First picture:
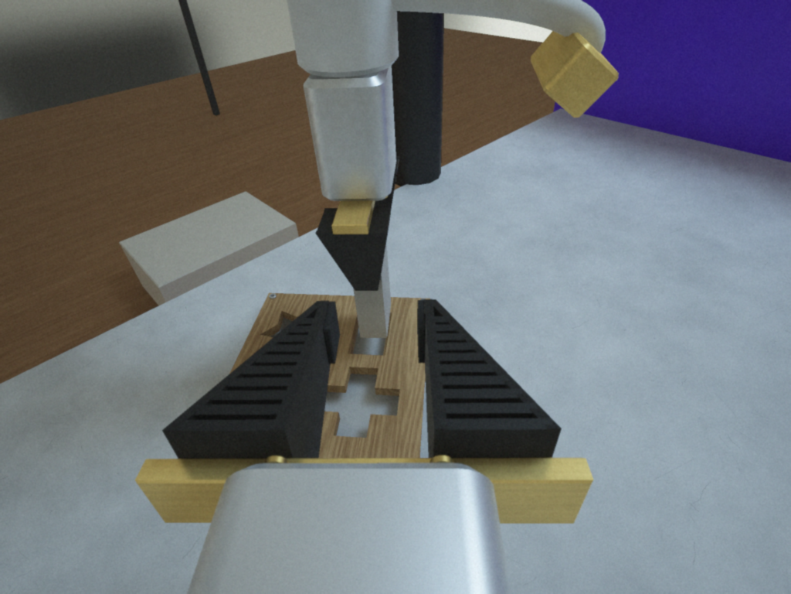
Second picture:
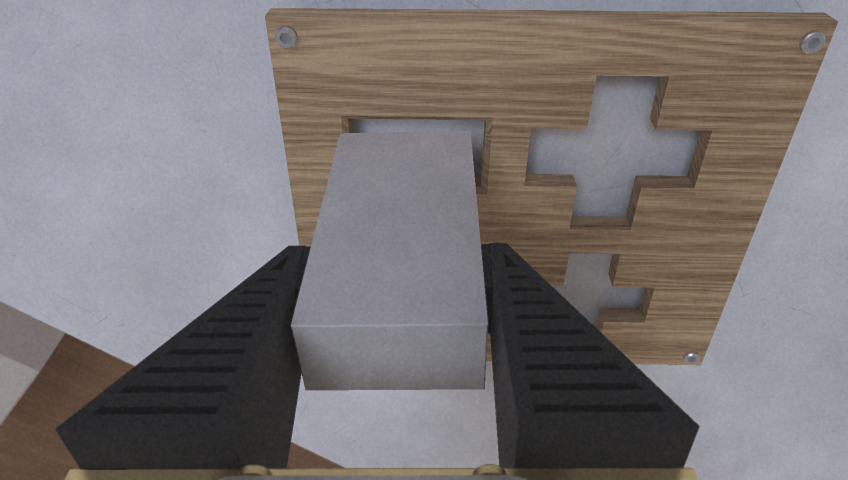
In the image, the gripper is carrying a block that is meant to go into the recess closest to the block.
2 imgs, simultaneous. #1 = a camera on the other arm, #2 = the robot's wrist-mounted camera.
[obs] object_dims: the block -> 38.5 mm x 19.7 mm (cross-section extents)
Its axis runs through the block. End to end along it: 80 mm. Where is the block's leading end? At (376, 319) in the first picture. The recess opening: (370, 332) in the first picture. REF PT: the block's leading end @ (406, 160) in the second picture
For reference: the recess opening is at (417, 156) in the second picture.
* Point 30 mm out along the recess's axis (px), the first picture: (367, 303)
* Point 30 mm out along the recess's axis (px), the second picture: (413, 209)
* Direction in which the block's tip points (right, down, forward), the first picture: [0.05, 0.75, 0.66]
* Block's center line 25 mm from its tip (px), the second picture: (403, 207)
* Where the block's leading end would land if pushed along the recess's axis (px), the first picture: (377, 329)
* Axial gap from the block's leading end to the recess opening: 11 mm
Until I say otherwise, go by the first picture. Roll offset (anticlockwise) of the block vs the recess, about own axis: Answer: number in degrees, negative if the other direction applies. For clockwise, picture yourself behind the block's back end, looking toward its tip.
2
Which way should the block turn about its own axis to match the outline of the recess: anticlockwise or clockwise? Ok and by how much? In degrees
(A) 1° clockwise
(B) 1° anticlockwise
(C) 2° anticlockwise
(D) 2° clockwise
D
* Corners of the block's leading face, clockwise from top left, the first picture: (366, 302), (391, 303), (386, 338), (360, 337)
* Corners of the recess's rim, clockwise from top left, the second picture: (347, 121), (486, 123), (481, 189), (352, 187)
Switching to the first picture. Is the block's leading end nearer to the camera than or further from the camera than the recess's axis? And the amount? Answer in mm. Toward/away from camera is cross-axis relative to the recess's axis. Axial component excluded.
2 mm further
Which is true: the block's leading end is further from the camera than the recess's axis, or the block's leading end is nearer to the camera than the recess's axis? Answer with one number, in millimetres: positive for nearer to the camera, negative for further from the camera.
-2
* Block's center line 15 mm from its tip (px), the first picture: (374, 305)
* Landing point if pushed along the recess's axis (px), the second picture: (408, 143)
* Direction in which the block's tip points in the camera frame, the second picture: [0.02, -0.61, 0.79]
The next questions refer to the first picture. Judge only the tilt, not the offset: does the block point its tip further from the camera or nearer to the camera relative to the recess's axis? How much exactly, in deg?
0°
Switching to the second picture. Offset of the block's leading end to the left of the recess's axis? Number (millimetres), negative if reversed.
3
